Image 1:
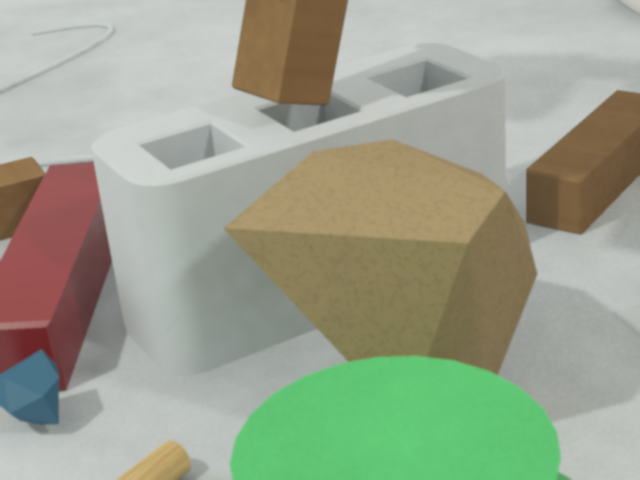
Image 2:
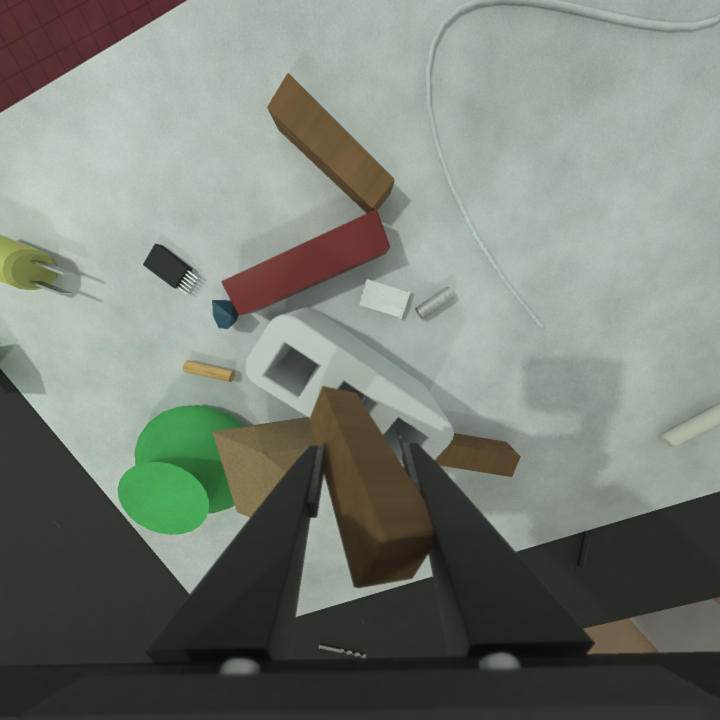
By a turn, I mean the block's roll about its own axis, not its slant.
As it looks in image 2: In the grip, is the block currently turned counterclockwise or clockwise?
clockwise

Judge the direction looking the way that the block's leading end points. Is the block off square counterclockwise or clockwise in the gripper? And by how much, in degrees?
clockwise, 25°

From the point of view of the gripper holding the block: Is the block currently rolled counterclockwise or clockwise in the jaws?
clockwise
